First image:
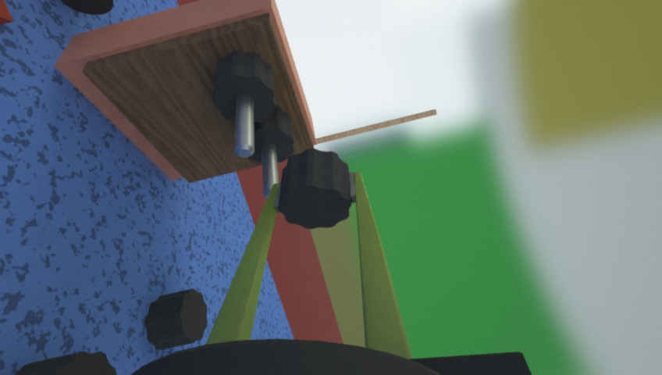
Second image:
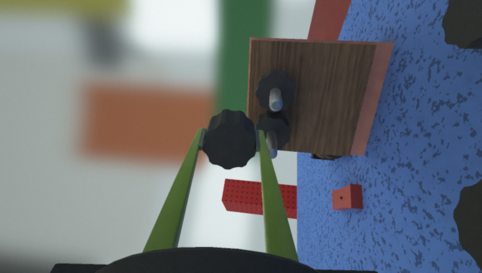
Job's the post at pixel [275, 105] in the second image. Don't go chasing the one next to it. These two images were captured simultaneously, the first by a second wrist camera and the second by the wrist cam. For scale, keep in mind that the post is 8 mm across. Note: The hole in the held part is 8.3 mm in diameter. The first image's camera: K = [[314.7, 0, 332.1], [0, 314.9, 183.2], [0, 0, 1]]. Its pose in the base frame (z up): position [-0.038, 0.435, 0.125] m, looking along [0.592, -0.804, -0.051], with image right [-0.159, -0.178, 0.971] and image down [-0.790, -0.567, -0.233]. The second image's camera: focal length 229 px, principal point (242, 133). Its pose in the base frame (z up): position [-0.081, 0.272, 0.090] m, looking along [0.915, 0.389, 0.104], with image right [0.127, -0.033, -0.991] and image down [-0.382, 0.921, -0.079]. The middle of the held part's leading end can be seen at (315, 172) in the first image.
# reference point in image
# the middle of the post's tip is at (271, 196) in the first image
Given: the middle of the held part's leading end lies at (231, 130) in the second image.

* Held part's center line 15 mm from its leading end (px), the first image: (315, 198)
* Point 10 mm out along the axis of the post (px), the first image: (272, 213)
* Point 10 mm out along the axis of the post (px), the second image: (275, 110)
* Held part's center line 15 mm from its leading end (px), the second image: (230, 142)
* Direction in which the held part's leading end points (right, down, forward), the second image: [0.01, -0.46, 0.89]
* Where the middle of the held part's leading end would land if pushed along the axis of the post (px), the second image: (232, 127)
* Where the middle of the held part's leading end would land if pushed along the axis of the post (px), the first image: (314, 163)
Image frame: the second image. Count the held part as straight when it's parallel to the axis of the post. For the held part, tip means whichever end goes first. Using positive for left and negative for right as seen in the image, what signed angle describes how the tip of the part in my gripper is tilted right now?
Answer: 7.8°
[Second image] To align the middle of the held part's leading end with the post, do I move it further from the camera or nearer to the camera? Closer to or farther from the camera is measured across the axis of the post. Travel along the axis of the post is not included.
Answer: Nearer
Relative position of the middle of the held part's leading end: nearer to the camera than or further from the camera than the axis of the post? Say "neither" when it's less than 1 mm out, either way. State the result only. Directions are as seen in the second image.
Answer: Further
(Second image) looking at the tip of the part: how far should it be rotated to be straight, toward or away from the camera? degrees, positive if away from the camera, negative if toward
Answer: +3.4°
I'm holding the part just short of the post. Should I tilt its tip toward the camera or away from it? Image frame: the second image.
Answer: Away from the camera.
